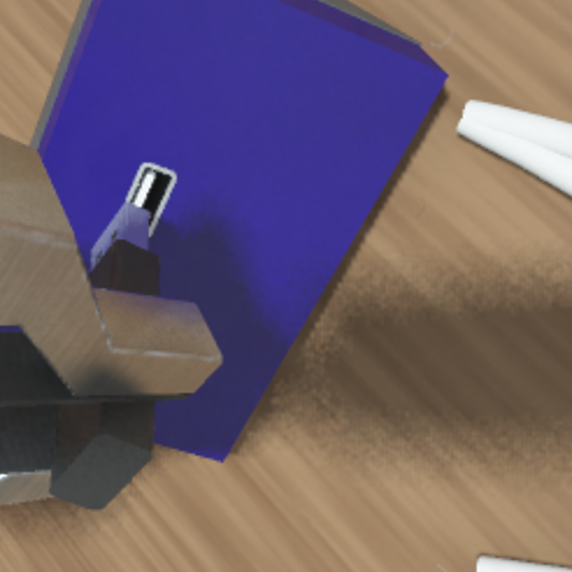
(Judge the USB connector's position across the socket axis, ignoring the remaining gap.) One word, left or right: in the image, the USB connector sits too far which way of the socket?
left
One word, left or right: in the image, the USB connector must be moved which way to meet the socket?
right
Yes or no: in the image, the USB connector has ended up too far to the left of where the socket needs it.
Yes
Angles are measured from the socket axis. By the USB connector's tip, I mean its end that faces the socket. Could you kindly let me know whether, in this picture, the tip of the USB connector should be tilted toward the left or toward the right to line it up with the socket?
The tip should be tilted toward the left.
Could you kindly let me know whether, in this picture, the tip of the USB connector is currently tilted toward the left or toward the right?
The tip is tilted toward the right.
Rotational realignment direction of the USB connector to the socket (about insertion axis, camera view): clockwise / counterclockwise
counterclockwise
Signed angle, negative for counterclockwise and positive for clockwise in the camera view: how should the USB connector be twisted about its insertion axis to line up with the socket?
-8.3°
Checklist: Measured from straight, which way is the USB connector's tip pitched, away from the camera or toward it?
The tip is pitched 10.6° toward the camera.
